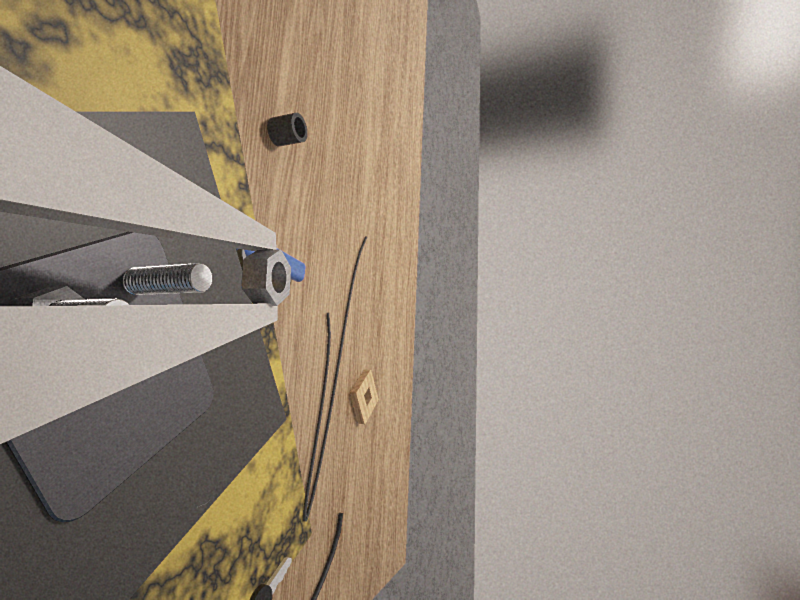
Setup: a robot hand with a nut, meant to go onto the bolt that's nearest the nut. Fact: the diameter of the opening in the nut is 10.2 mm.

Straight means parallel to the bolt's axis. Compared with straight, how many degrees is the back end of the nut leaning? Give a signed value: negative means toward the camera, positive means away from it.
+9°

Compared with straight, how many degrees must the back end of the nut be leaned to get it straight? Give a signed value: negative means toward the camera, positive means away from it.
-9°

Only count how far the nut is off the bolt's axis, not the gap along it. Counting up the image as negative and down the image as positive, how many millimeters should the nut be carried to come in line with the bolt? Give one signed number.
-1 mm

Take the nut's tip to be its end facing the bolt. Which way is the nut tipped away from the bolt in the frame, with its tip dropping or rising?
rising

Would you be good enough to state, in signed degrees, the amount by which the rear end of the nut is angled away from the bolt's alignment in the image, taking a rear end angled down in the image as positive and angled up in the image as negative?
+3°

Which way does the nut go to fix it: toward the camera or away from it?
Toward the camera, 4 mm.

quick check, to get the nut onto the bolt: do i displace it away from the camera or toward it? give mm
toward the camera, 4 mm
